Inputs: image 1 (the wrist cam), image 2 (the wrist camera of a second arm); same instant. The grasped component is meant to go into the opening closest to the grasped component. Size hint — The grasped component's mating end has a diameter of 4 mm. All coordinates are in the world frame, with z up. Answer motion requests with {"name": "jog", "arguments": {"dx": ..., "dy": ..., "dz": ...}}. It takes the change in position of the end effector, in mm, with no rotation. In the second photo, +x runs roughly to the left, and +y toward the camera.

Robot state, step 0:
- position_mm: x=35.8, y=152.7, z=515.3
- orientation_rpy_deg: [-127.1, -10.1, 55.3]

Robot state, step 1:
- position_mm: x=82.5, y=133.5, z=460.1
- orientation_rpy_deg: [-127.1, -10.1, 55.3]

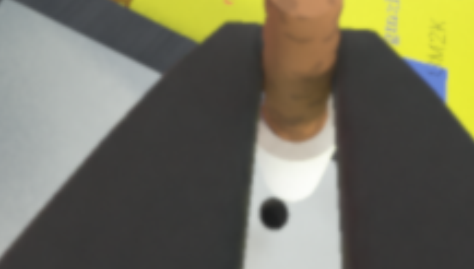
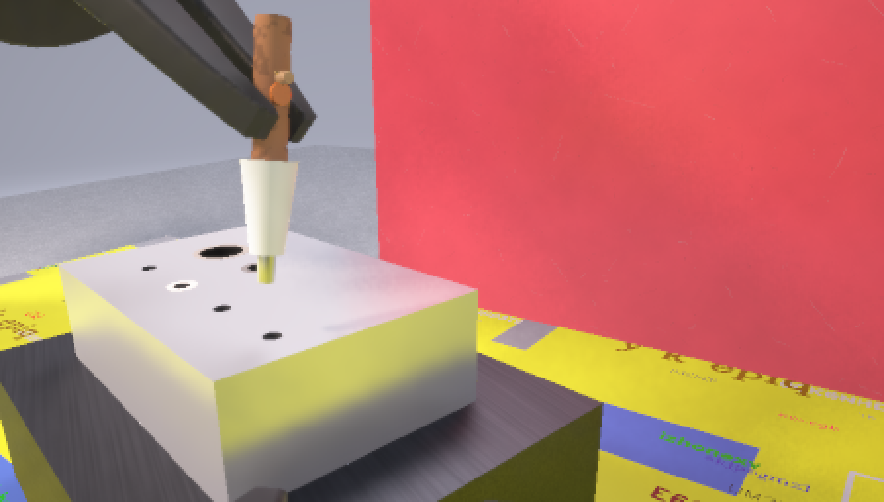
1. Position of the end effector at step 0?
x=35.8, y=152.7, z=515.3
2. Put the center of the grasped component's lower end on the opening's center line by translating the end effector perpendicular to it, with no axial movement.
{"name": "jog", "arguments": {"dx": -0.2, "dy": 0.2, "dz": 0.0}}
